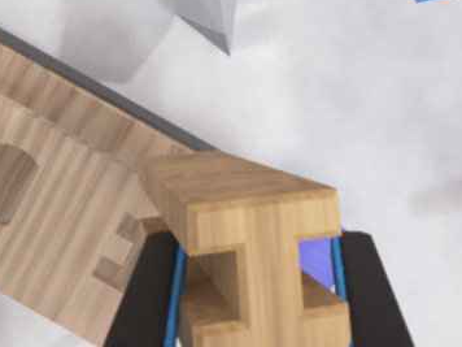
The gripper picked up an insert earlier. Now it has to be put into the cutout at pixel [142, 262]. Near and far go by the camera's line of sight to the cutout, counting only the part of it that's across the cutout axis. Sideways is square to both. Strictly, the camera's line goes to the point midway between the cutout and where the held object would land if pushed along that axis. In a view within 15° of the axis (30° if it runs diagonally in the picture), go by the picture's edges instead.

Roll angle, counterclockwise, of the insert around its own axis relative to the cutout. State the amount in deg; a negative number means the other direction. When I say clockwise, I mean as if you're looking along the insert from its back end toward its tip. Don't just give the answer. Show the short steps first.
Across its tip, its midline runs from [142, 199] to [215, 191]
Matched to the cutout, that would run from [147, 179] to [211, 212]
So it's rolled about 31° counterclockwise
Answer: 31
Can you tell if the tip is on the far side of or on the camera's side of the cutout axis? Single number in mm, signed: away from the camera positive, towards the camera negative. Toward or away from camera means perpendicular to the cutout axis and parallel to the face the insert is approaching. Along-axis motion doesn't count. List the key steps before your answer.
Tip at [179, 195], cutout at [142, 262]
Gap along the axis ≈ 16.8 mm
Pushed straight in, it lands at [189, 172]
Its miss has a component of 101.5 px towards the camera
Scale that way ≈ 2.86 px/mm
Offset = 101.5 / 2.86 = 35.5 mm
Answer: -35.5
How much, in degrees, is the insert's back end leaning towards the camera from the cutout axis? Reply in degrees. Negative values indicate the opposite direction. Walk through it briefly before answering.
Tip at [179, 195]
50 mm back along its center line: [207, 221]
If it were straight, that would be at [138, 292]
The difference has a component of 80.8 px towards the camera
At about 4.04 px/mm, that's 80.8 / 4.04 = 20.0 mm
Its back end leans asin(20.0 / 50) = 24° that way, so its tip points away from the camera
Answer: 24
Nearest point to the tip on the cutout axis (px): [128, 292]
